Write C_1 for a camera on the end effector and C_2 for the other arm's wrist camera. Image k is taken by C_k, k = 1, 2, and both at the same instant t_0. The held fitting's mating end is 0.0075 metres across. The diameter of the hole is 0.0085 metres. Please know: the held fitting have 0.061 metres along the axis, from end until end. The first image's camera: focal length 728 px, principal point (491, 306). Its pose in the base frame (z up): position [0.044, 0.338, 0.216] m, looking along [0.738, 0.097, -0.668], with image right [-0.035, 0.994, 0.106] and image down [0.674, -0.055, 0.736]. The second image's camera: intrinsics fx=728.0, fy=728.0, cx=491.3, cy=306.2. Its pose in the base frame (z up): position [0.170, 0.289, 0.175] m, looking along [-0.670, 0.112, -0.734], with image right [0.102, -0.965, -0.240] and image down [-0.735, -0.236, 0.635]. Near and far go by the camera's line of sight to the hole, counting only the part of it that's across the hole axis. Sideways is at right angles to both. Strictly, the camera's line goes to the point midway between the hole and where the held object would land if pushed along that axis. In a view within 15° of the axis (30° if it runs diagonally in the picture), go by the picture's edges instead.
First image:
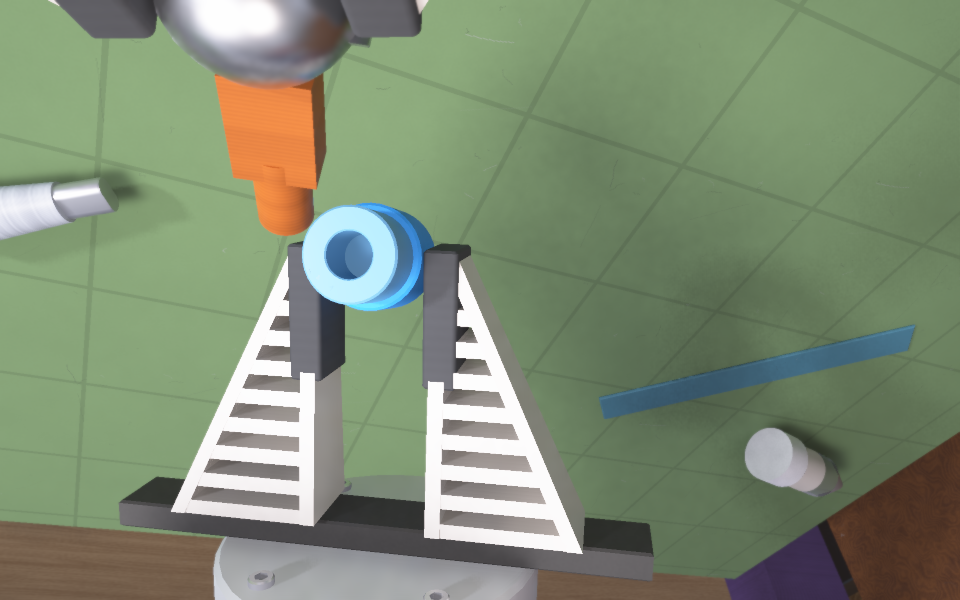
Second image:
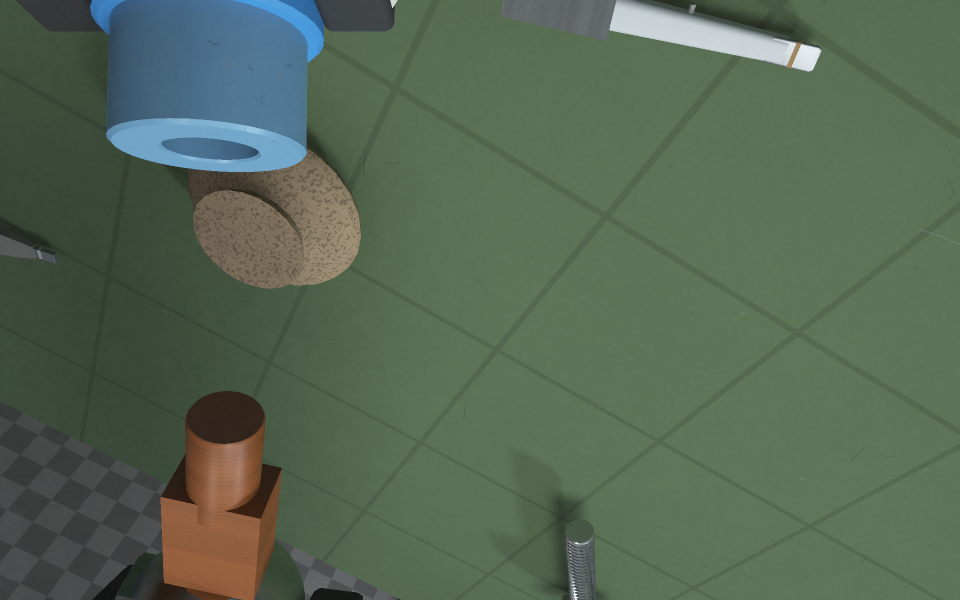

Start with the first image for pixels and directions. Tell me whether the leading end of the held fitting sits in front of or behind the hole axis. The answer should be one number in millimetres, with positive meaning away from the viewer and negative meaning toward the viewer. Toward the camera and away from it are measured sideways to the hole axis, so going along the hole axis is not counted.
1

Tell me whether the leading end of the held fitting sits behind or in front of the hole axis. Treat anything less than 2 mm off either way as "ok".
ok

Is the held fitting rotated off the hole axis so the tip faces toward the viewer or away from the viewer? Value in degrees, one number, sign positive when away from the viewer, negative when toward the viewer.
12.8

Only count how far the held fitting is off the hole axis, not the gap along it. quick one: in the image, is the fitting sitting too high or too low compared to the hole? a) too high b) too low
a

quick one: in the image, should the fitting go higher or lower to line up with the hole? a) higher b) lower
b

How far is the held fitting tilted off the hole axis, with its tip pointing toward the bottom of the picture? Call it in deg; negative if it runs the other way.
39.3

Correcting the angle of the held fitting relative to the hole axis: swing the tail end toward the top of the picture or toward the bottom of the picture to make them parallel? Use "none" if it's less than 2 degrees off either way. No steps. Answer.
Down
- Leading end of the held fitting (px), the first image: (286, 216)
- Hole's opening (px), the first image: (348, 254)
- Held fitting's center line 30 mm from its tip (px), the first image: (266, 26)
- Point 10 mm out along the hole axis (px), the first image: (327, 252)
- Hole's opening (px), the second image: (210, 151)
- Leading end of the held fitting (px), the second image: (226, 416)
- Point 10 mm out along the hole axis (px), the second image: (208, 257)
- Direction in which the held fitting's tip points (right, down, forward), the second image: [0.24, -0.78, -0.57]
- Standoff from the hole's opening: 25 mm
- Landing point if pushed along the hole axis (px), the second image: (231, 162)
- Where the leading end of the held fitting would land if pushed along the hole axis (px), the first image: (348, 228)

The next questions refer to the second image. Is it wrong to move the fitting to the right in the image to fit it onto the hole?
Yes

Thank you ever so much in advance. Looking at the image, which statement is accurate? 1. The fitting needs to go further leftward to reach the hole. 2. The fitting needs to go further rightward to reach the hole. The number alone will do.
1
